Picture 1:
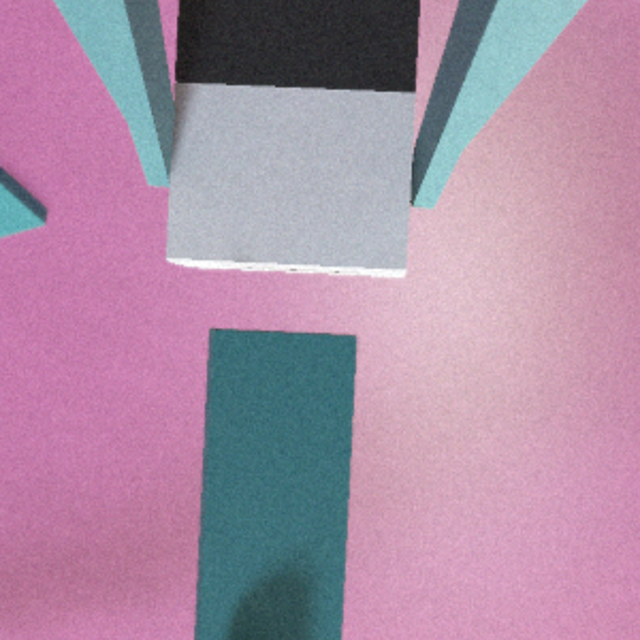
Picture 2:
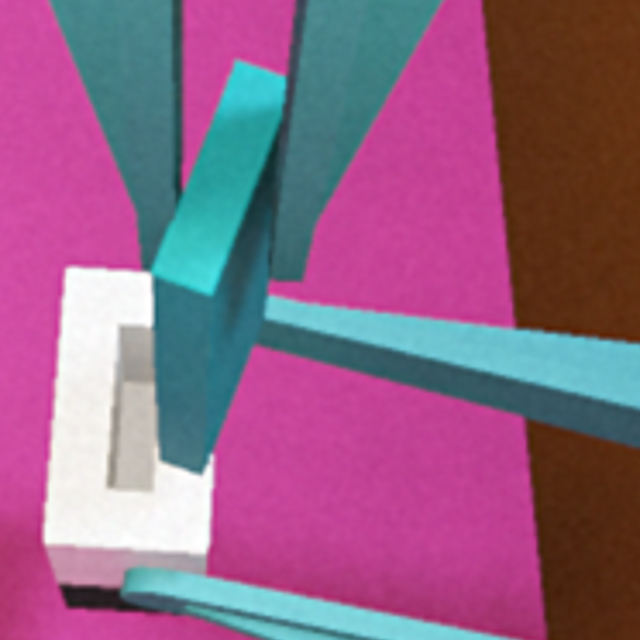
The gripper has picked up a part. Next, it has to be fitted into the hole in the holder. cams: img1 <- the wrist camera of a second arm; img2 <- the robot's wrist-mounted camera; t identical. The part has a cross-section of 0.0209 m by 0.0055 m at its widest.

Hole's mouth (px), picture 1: [291, 269]
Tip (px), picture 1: [283, 331]
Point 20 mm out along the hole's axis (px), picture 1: [285, 400]
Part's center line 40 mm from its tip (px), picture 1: [269, 605]
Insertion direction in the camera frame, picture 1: [0.05, -1.00, -0.02]
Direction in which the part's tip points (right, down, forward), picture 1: [0.05, -1.00, -0.02]
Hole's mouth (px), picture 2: [135, 407]
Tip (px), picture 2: [212, 390]
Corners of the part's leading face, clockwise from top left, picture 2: [220, 303], [264, 318], [203, 479], [158, 462]
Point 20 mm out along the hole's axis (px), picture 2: [131, 355]
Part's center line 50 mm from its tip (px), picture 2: [221, 228]
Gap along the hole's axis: 9 mm
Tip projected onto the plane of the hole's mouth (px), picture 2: [210, 412]
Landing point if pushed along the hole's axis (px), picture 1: [286, 267]

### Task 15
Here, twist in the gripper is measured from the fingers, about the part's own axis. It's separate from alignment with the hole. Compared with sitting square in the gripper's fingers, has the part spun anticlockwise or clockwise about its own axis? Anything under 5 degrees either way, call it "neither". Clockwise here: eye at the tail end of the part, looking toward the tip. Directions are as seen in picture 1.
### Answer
Clockwise

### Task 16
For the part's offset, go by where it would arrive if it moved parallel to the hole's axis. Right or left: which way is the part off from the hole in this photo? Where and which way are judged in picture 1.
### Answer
It's off to the left.

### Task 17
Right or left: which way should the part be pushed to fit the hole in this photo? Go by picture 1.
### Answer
It should be pushed to the right.

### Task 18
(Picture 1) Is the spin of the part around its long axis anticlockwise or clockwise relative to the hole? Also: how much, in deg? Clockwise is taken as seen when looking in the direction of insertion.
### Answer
Clockwise, 17 degrees

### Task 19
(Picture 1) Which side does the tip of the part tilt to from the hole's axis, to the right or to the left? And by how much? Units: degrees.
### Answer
0 degrees

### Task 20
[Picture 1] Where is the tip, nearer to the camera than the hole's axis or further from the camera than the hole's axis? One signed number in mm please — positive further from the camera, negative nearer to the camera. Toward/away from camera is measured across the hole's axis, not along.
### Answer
-9

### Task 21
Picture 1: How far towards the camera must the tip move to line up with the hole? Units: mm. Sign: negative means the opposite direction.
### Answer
-9
